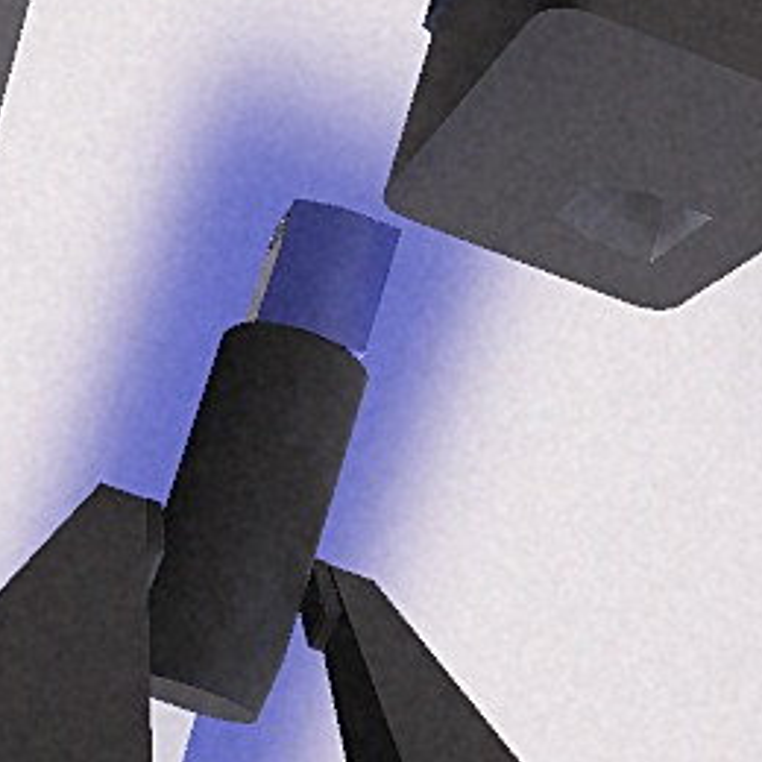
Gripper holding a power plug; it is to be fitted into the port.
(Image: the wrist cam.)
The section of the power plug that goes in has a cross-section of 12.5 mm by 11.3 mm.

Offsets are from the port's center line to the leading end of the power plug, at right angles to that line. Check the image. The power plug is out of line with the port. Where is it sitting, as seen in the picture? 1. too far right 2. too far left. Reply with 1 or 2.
2
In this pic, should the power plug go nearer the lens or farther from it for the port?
Nearer
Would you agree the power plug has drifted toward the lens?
No
